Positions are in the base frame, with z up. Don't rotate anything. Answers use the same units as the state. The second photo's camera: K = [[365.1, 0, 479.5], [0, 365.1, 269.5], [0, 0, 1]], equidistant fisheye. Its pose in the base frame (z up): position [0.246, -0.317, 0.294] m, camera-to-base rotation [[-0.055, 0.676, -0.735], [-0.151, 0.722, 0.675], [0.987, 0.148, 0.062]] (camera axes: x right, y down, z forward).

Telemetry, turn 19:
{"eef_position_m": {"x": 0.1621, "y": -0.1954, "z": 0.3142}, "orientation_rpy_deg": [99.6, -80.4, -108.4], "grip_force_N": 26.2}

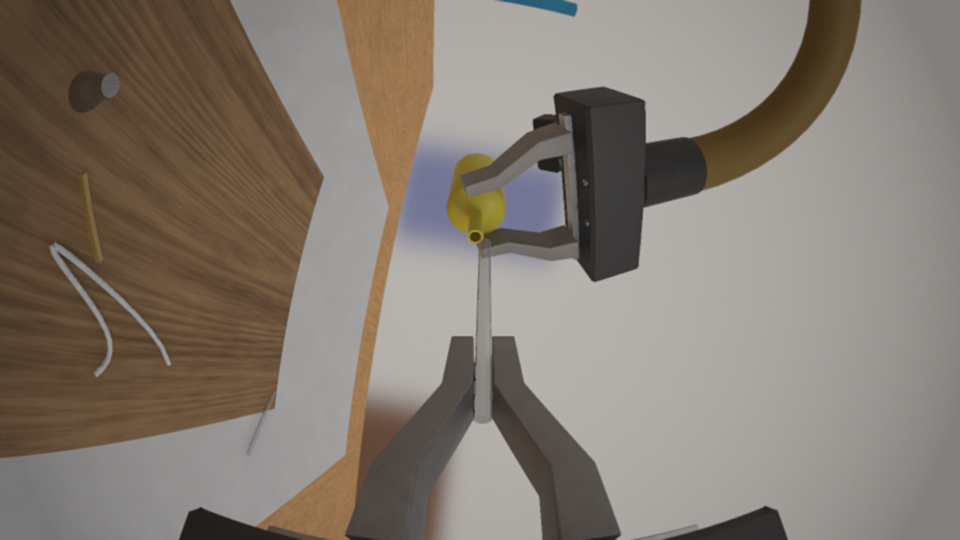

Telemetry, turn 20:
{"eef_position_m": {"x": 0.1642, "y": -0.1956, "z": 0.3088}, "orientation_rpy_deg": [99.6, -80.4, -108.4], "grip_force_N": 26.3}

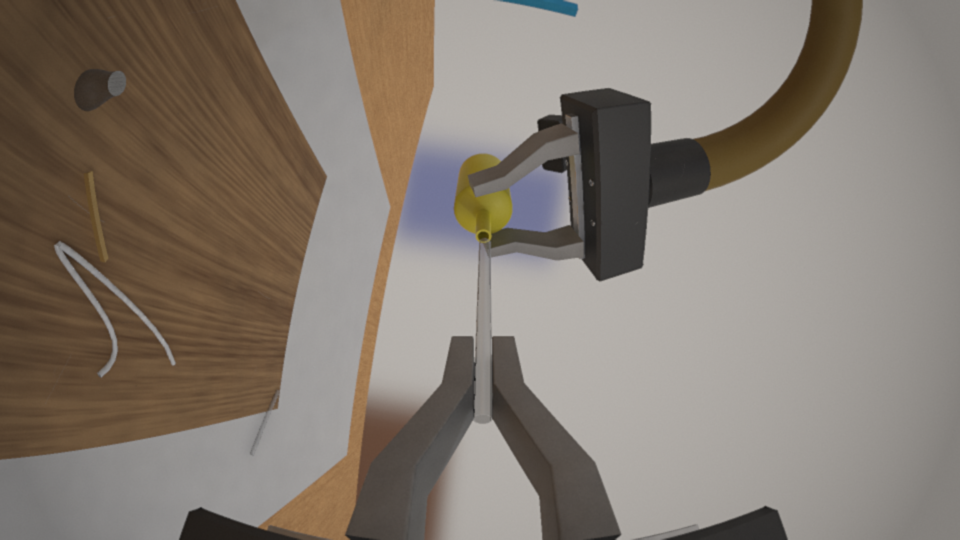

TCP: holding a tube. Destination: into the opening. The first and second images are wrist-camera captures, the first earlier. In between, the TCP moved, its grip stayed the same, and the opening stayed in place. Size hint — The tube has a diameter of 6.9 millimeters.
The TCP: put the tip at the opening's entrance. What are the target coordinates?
{"x": 0.1381, "y": -0.1805, "z": 0.3091}

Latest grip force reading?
26.3 N
